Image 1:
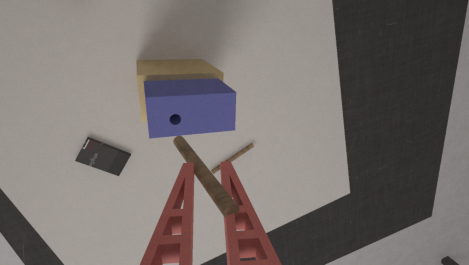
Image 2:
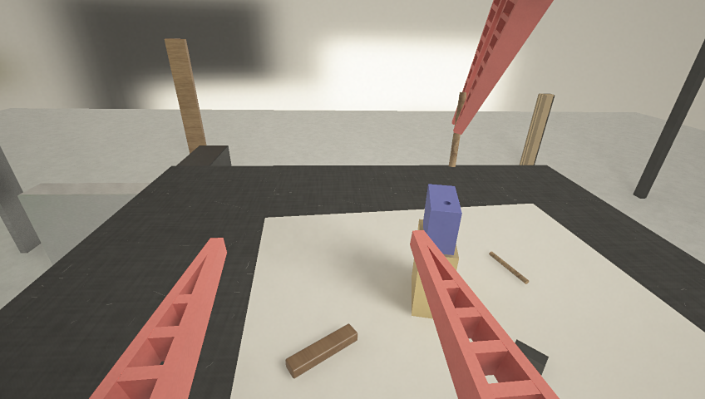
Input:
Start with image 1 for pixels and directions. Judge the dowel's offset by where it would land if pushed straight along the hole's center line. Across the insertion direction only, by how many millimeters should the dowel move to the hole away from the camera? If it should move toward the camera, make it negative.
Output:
+2 mm
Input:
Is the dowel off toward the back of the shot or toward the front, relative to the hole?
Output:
Toward the front
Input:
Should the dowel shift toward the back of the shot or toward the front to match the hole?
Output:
Toward the back
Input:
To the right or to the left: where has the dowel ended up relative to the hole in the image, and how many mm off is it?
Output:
To the left, 2 mm
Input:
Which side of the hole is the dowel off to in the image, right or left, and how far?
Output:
Left, 2 mm
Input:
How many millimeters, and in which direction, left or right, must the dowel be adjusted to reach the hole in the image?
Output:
2 mm, right
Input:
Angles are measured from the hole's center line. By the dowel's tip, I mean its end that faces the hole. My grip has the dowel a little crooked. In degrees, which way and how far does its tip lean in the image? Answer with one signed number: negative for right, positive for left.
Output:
8°
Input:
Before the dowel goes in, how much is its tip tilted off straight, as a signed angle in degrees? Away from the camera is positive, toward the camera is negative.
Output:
-3°
